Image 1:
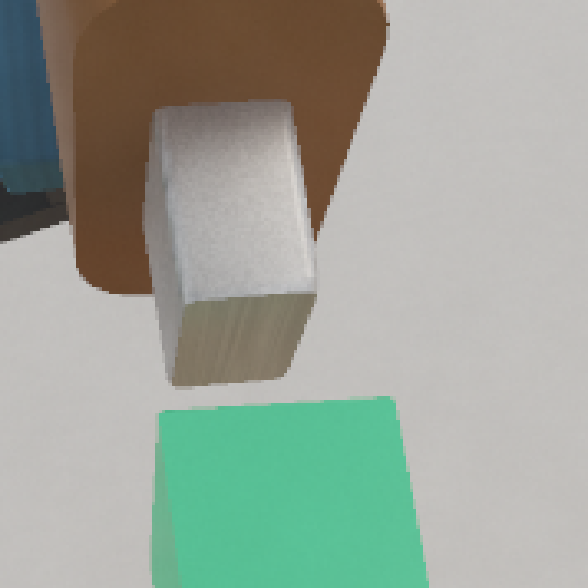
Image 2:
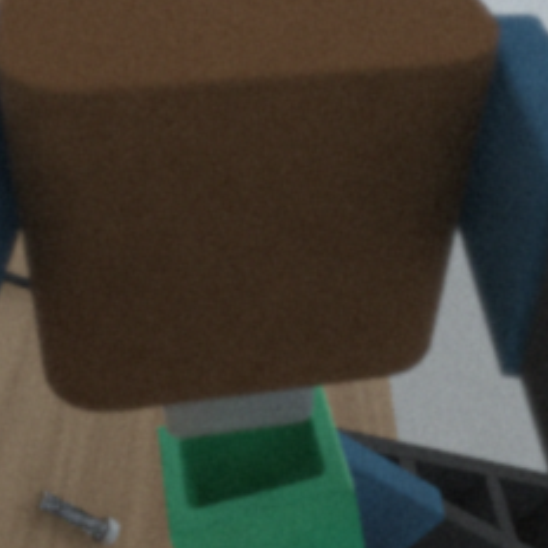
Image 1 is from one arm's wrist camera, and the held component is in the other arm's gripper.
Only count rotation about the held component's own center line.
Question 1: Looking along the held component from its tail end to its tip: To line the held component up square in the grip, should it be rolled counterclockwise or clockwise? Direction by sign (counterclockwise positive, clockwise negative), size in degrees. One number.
-11

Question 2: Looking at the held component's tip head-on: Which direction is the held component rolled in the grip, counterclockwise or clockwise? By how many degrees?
clockwise, 11°

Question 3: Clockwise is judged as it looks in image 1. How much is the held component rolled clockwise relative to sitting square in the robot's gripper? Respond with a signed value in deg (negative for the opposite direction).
11

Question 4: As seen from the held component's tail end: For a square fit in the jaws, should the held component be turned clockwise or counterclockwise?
clockwise
